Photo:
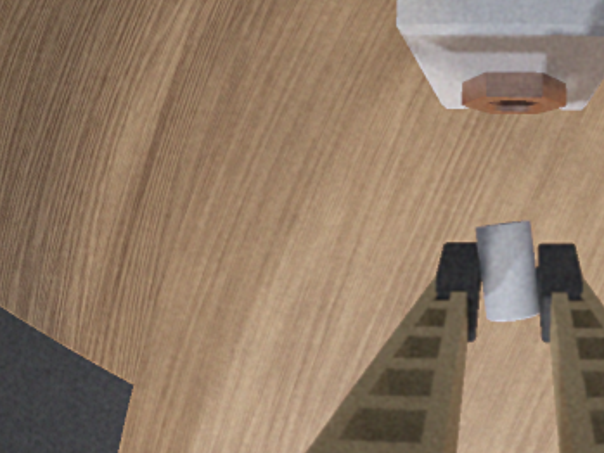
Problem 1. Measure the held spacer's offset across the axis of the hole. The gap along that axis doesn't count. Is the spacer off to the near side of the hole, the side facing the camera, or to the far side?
near
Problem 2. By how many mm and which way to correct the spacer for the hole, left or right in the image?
2.9 mm right
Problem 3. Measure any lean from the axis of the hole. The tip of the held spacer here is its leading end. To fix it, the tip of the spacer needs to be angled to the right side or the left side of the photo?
It needs to be angled to the right side.
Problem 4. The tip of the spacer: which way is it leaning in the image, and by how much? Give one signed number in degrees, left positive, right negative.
7°
